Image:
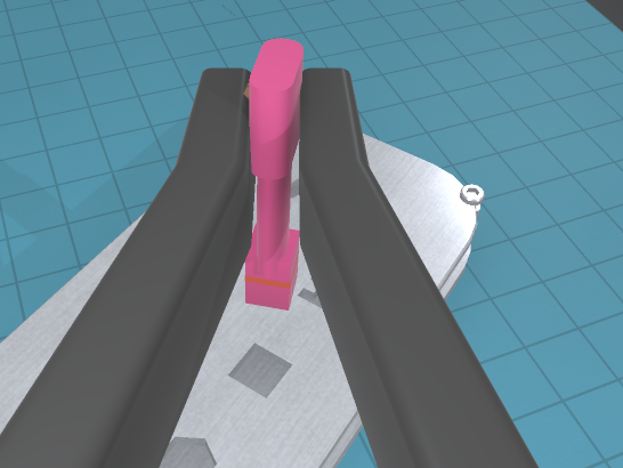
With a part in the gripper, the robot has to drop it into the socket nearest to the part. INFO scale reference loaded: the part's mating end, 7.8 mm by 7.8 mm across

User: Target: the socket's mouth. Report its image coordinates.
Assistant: (260,369)

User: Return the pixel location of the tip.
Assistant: (271,290)

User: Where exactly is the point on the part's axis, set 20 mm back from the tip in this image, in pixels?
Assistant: (273,212)

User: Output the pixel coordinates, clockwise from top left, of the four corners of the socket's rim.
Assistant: (254,342), (292,363), (266,397), (228,374)

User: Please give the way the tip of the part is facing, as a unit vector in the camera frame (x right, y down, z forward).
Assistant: [-0.05, 0.75, 0.66]

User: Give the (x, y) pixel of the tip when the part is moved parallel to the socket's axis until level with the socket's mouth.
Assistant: (270,358)

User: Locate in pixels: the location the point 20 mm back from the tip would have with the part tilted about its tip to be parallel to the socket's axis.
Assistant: (273,212)

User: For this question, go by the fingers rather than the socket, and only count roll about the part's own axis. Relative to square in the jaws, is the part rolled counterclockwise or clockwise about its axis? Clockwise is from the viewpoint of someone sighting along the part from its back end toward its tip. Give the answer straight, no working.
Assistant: clockwise

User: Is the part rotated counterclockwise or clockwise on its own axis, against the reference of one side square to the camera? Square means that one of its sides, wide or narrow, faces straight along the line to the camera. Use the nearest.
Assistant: clockwise

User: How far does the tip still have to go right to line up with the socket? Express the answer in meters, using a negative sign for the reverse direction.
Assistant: -0.0019

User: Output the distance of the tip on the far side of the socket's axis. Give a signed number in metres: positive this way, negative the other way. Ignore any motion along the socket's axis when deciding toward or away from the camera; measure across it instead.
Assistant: +0.0025

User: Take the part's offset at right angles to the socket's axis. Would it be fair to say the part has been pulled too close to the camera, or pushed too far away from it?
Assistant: pushed

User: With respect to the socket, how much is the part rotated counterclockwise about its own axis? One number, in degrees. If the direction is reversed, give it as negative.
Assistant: +22

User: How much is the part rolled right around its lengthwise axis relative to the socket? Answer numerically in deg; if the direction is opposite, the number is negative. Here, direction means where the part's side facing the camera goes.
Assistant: +22
